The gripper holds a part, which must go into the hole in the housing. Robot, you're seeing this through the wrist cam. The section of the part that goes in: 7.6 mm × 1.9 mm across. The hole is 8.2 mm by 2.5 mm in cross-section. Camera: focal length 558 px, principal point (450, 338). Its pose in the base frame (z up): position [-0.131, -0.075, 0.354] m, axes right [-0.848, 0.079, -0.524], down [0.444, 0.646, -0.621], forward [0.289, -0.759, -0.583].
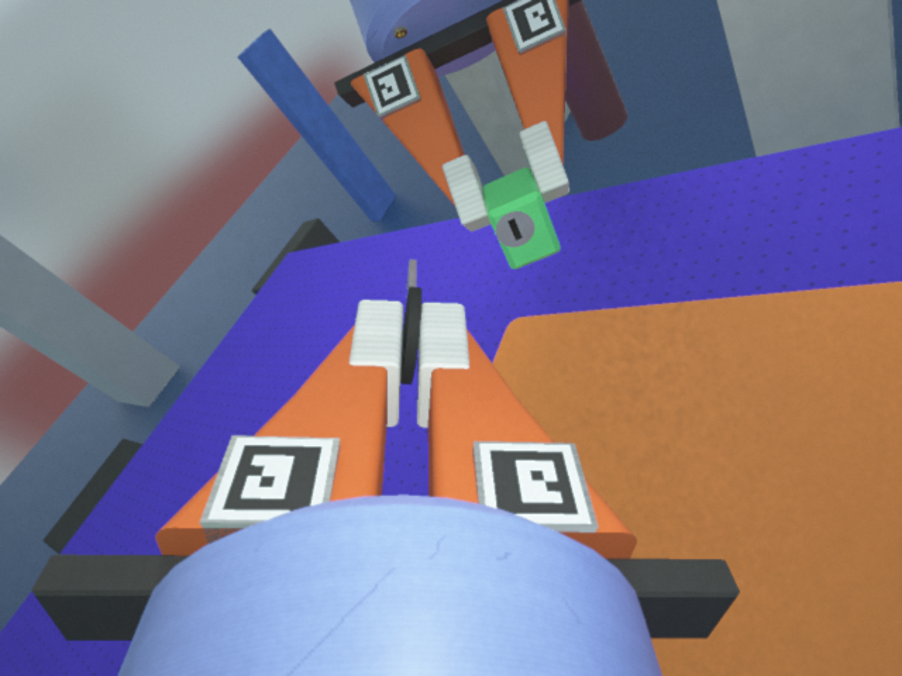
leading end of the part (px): (411, 265)
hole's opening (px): (515, 229)
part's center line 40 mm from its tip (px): (410, 344)
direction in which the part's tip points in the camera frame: [-0.05, -0.58, 0.81]
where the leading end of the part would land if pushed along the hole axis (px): (413, 224)
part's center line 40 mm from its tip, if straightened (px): (408, 347)

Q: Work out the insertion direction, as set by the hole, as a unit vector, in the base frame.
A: [0.00, -1.00, -0.08]

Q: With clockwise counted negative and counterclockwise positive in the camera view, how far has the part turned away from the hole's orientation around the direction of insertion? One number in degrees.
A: -33.6°

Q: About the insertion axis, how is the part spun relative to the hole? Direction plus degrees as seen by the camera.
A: CW 33.6°

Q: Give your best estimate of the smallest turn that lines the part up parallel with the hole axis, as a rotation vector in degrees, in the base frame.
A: [0, 0, -1]

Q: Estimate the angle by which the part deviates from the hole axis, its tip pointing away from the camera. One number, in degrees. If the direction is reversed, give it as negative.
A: 0.8

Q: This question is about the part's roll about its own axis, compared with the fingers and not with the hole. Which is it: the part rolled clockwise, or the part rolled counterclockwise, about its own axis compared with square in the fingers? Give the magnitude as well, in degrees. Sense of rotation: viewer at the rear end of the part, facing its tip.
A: clockwise, 5.3°

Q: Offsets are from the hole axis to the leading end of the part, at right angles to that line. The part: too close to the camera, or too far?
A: Too close

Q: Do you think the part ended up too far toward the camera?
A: Yes
